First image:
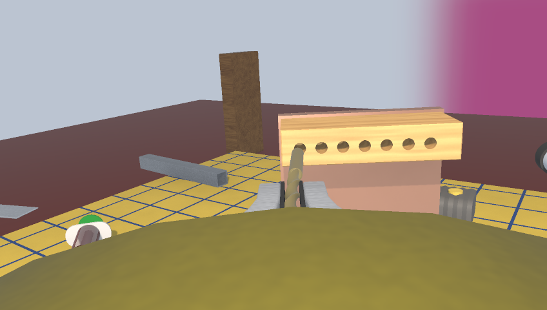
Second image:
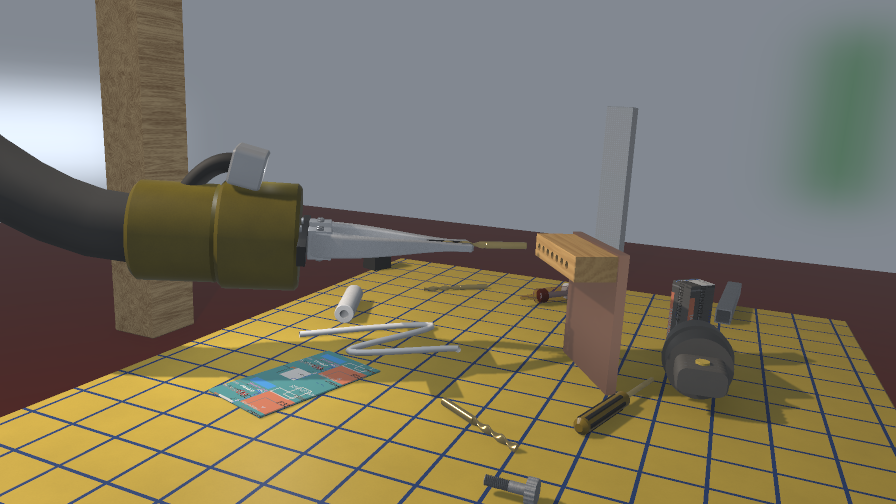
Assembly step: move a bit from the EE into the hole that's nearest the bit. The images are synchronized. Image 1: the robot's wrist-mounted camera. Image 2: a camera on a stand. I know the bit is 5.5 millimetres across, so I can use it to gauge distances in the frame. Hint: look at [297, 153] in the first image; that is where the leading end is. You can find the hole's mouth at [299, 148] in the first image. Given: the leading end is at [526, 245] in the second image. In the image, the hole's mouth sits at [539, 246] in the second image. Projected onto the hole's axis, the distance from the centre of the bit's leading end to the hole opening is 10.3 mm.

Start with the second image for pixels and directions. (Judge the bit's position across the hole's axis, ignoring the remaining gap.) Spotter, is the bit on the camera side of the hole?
No

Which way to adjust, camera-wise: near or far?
Near.

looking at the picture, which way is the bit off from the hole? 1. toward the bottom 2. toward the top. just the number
2

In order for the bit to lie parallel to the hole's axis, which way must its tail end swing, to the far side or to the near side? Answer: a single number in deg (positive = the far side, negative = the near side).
-3

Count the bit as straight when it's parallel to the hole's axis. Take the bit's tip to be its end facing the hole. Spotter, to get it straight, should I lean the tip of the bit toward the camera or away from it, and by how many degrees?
Away from the camera, 3°
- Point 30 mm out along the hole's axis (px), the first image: [302, 166]
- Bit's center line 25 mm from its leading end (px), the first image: [295, 169]
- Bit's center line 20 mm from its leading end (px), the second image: [501, 245]
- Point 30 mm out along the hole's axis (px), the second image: [502, 246]
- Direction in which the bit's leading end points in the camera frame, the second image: [0.99, 0.02, 0.13]
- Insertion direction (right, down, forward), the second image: [0.98, 0.01, 0.18]
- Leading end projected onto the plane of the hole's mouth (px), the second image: [538, 245]
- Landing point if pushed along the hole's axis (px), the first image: [297, 147]

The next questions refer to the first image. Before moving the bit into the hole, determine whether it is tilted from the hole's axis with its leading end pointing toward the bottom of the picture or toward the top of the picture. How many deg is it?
0°
